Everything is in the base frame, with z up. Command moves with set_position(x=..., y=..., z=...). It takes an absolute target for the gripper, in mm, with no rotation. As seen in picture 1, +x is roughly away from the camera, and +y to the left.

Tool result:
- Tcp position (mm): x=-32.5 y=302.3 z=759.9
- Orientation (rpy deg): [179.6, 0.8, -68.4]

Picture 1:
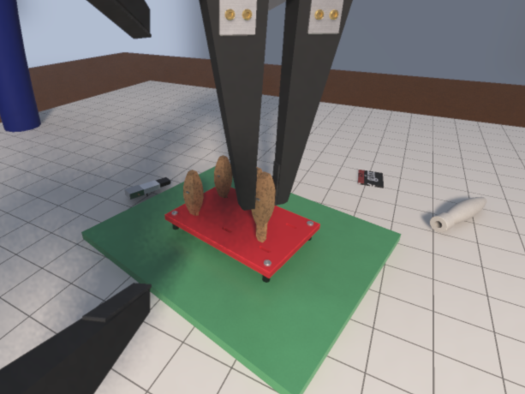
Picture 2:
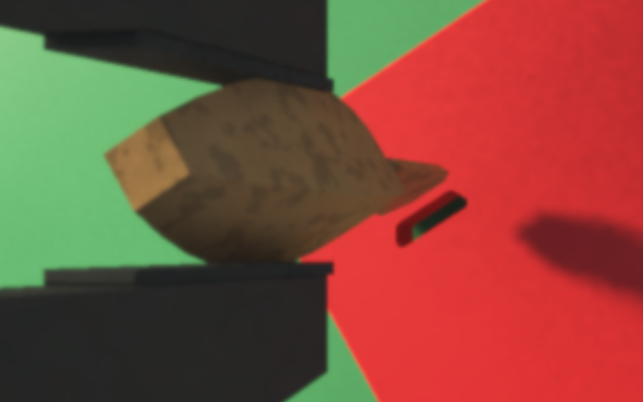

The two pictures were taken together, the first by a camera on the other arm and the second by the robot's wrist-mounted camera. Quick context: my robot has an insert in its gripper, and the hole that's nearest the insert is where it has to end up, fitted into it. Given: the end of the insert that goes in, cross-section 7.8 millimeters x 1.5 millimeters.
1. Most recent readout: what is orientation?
[179.6, 0.8, -68.4]
